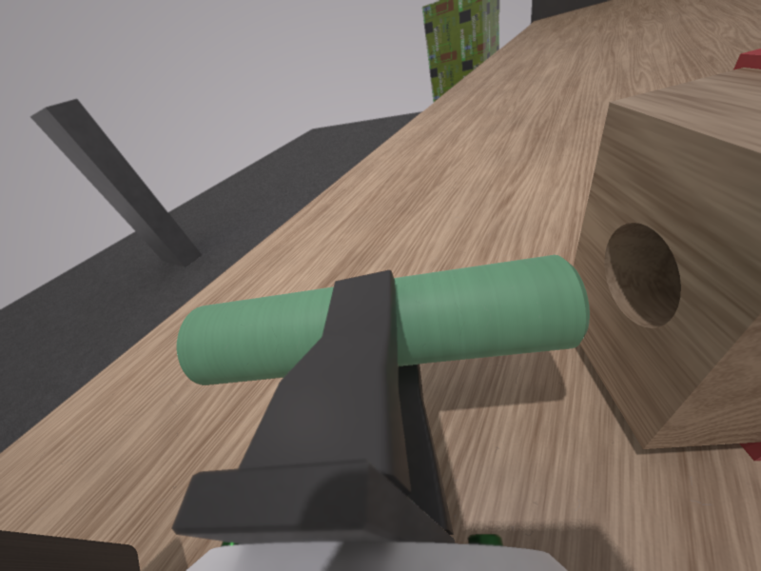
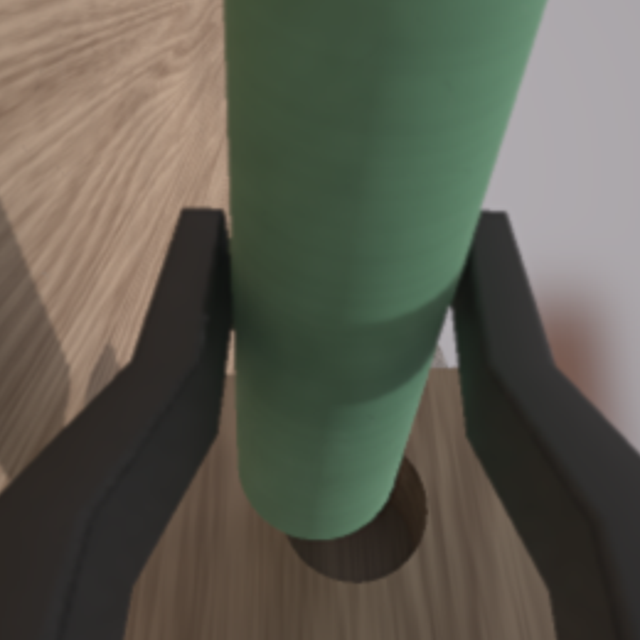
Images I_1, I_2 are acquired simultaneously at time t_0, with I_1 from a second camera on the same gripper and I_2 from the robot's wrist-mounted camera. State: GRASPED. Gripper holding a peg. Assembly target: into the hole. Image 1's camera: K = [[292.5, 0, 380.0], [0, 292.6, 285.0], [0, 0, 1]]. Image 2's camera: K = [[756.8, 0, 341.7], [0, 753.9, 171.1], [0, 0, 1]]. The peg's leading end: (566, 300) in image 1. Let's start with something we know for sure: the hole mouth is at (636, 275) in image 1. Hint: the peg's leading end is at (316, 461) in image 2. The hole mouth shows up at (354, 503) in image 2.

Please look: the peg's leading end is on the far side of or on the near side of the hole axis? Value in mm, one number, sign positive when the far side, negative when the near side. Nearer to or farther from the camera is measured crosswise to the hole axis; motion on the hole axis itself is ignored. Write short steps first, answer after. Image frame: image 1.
Image 1: tip at (566, 300), hole at (636, 275)
Image 2: tip at (316, 461), hole at (354, 503)
Let g be the gap along the axis, d the offset away from image 1's camera, and s the offset downward in image 1
s ≈ 4.1 mm
In image 1 it looks 17.5 mm out along the axis: 0.86 g + 0.51 d - 0.01 s = 17.5
In image 2 it looks -7.9 mm across the axis (right is positive): -0.85 d - 0.53 s = -7.9
Solving: g = 16.4 mm, d = 6.7 mm
So: +6.7

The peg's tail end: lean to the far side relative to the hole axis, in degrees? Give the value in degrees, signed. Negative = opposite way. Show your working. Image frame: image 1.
If it were straight, the peg would be seen about 69° from end-on
It's seen about 67° from end-on
Its tail end leans 69 - 67 = 2° to the near side, so its tip points to the far side
So: -2
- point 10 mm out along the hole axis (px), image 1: (596, 281)
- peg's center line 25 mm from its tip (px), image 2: (325, 395)
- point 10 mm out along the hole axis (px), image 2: (356, 482)
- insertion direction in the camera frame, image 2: [-0.04, 0.71, 0.71]
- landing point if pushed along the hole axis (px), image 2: (315, 496)
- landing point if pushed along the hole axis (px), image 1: (625, 291)
